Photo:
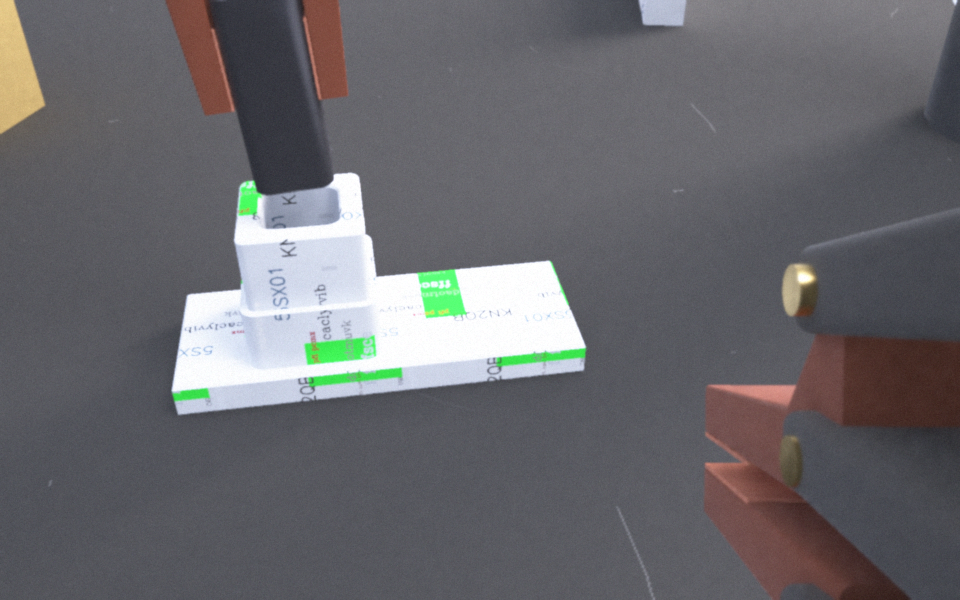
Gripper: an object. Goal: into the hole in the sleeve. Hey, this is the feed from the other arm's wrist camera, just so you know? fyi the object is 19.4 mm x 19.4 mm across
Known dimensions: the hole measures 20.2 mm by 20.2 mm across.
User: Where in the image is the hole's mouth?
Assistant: (299, 206)
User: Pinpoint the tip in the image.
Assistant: (295, 174)
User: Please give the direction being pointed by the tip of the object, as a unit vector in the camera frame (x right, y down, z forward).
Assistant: [0.07, 0.80, 0.60]
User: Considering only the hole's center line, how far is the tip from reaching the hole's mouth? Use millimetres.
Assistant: 9.7 mm
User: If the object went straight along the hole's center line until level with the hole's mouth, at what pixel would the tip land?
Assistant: (300, 208)
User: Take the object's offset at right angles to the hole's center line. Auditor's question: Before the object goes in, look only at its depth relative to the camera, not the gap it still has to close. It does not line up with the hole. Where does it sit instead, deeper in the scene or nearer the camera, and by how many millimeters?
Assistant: Nearer the camera, 1.1 mm
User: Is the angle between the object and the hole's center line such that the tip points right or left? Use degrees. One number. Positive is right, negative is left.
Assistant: 4.2
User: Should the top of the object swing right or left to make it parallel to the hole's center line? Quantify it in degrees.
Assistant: right, 4.2°
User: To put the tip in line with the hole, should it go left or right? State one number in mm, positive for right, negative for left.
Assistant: -0.1
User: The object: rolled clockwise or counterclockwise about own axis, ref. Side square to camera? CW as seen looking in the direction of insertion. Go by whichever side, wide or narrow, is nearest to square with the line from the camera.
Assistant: clockwise
